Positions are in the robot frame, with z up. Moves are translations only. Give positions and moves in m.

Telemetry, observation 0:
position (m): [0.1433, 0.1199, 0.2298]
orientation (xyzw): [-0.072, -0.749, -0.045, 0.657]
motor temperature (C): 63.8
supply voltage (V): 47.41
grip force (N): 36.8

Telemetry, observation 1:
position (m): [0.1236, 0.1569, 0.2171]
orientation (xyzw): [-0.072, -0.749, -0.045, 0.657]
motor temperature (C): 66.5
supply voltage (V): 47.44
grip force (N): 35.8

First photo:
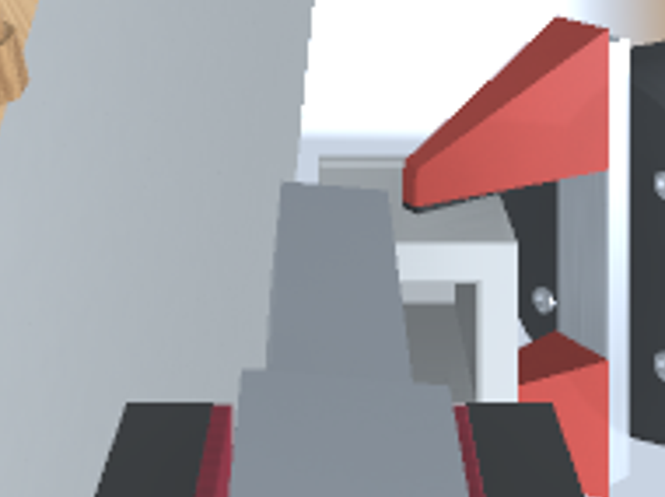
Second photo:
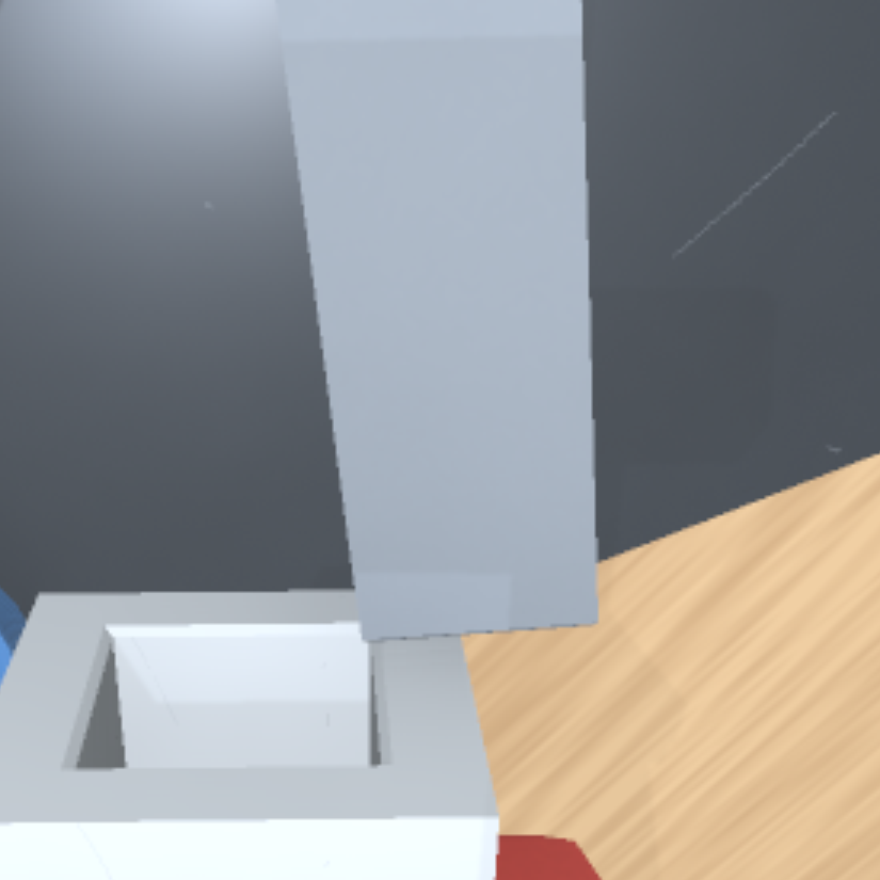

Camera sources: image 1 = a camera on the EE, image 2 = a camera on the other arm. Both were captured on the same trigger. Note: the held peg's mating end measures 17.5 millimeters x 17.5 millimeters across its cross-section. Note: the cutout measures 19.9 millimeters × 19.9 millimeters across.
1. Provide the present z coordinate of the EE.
0.2171 m
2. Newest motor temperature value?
66.5 C
